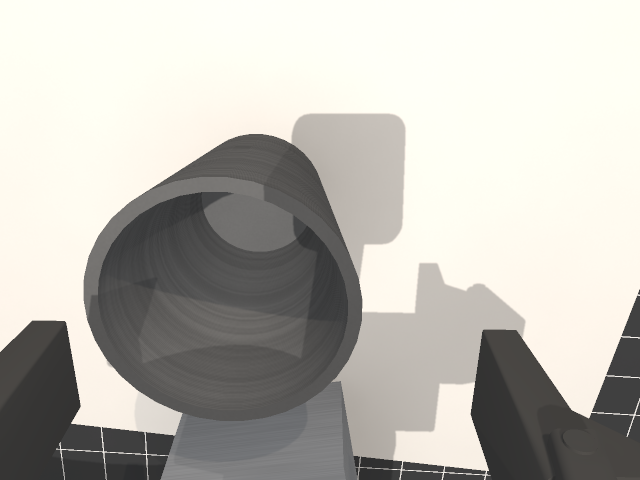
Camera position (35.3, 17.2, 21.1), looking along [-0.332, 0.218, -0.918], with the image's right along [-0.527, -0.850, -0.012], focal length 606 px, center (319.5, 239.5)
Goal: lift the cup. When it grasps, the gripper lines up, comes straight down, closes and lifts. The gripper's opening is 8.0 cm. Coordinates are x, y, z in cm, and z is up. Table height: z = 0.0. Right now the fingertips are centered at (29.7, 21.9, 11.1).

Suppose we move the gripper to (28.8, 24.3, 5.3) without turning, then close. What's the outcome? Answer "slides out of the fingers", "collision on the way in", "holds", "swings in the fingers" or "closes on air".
holds

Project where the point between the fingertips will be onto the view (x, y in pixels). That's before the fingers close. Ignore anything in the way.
(238, 311)

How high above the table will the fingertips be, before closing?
5.3 cm

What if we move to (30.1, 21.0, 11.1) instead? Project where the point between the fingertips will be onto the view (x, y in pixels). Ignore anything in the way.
(301, 335)

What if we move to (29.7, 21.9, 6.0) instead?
(289, 259)
